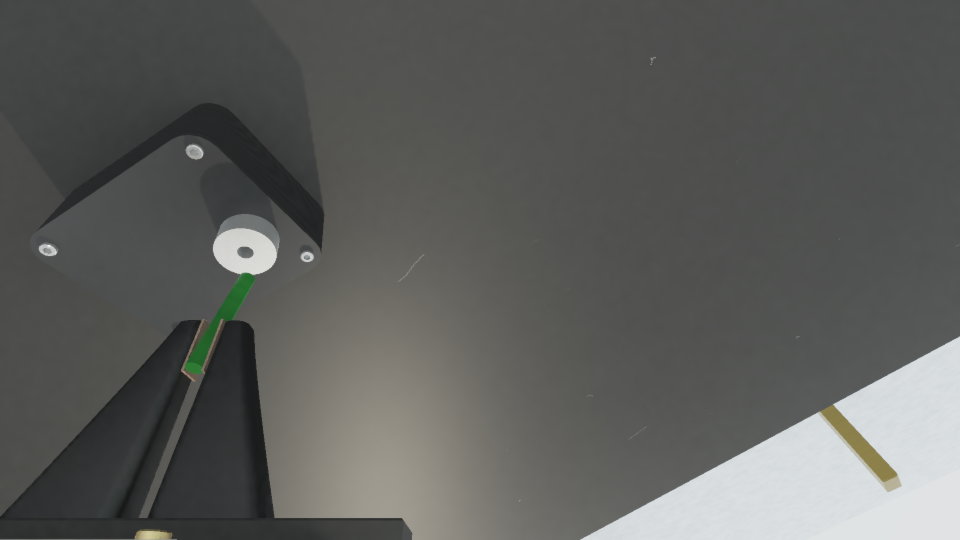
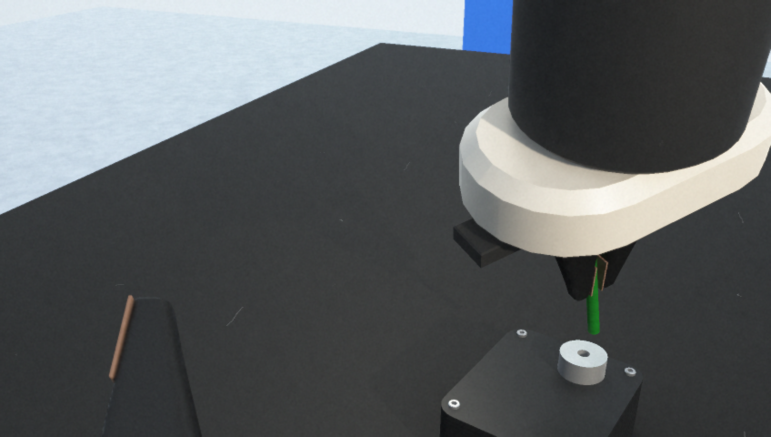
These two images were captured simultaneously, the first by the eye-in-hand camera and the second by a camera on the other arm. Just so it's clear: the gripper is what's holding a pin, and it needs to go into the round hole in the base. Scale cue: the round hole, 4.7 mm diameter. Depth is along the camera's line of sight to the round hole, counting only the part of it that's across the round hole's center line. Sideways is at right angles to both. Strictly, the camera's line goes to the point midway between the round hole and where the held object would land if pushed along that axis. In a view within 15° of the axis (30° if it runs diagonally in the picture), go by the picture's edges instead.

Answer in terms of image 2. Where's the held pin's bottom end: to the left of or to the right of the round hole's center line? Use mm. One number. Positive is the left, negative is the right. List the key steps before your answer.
Tip at [593, 330], round hole at [583, 353]
Gap along the axis ≈ 10.7 mm
Pushed straight in, it lands at [590, 354]
Its miss has a component of 6.9 px to the right
Scale that way ≈ 2.74 px/mm
Offset = 6.9 / 2.74 = 2.5 mm
Final answer: -2.5
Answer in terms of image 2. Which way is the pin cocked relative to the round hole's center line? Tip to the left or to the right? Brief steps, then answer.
Tip at [593, 330]
10 mm back along its center line: [592, 309]
If it were straight, that would be at [597, 308]
The difference has a component of 4.1 px to the left
At about 2.83 px/mm, that's 4.1 / 2.83 = 1.4 mm
Its back end leans asin(1.4 / 10) = 8° that way, so its tip points to the right
Final answer: Right
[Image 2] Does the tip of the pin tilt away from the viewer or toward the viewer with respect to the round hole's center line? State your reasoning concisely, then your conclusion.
If it were straight, the pin would be seen about 58° from end-on
It's seen about 50° from end-on
Its back end leans 58 - 50 = 8° toward the viewer, so its tip points away from the viewer
Final answer: Away
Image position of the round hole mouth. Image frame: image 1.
[245, 252]
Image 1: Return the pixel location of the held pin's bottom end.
[247, 277]
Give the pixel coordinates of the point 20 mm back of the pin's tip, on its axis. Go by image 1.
[218, 326]
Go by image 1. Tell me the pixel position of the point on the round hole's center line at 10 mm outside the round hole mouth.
[239, 272]
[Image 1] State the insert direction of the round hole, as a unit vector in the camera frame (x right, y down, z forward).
[-0.21, -0.62, 0.76]
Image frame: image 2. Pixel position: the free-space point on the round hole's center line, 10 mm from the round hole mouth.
[586, 331]
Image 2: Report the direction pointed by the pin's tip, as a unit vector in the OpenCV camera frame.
[0.18, 0.85, 0.49]
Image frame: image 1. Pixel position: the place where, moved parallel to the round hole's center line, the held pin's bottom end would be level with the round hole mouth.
[253, 256]
